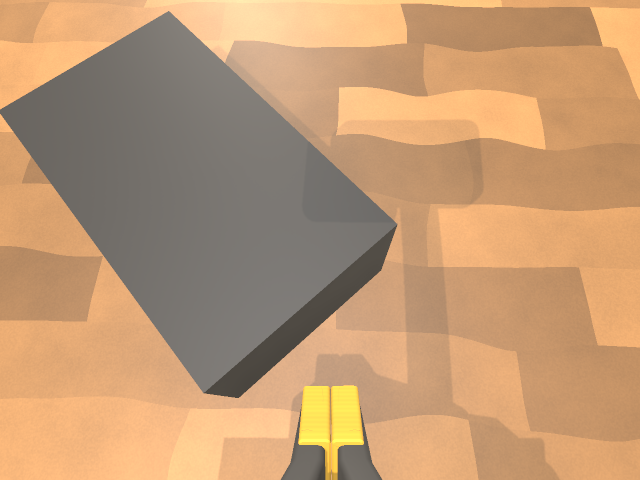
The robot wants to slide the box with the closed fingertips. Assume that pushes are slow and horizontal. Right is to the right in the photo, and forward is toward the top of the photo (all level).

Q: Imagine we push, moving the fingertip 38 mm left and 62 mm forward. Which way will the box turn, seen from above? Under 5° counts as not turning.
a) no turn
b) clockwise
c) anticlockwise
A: a
